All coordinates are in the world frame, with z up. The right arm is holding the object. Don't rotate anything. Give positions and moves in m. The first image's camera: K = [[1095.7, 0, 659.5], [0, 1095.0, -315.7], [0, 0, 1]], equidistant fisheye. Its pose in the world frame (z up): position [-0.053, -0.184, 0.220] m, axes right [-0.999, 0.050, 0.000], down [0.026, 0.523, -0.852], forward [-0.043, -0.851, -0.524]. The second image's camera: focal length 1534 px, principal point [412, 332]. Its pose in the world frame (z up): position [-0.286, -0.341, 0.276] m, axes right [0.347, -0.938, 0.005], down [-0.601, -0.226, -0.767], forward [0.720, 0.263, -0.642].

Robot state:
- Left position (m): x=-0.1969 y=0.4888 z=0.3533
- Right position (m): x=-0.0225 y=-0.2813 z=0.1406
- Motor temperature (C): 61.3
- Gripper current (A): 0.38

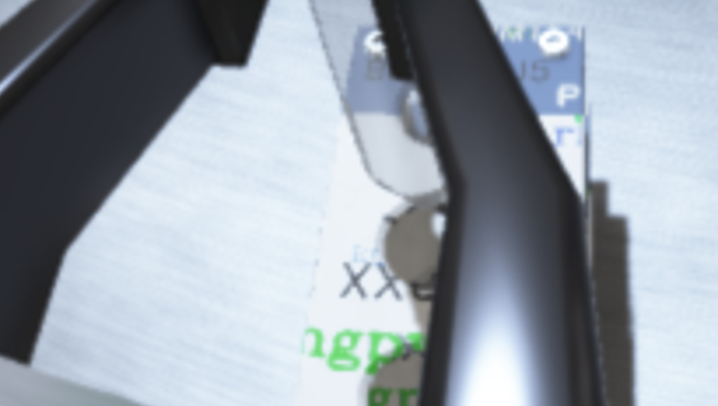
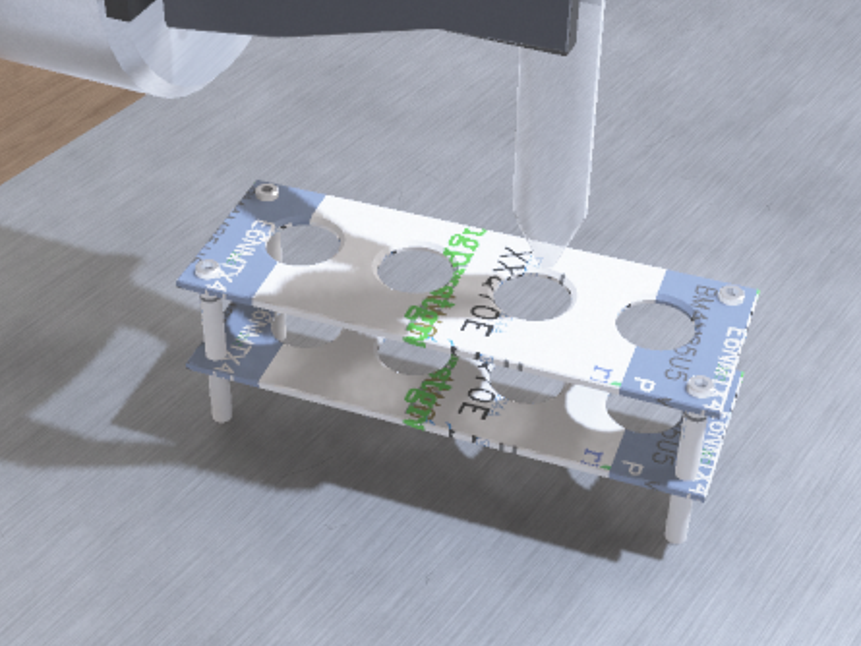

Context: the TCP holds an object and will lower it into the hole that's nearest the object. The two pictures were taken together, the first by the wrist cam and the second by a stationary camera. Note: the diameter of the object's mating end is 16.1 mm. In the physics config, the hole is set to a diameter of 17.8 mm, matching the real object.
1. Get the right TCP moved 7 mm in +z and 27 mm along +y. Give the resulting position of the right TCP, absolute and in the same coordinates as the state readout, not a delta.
x=-0.0225 y=-0.2543 z=0.1476

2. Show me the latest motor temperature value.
61.3 C

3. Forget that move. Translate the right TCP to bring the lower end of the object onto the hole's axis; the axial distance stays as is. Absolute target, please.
x=-0.0224 y=-0.2787 z=0.1406
